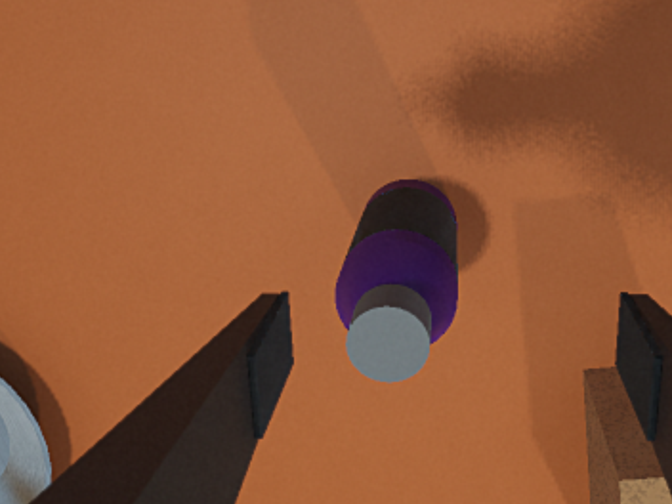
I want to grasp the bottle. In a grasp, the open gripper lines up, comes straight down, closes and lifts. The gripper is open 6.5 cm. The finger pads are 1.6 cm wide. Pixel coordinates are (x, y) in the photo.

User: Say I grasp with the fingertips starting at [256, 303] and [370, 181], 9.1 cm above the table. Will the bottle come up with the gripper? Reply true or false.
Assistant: false
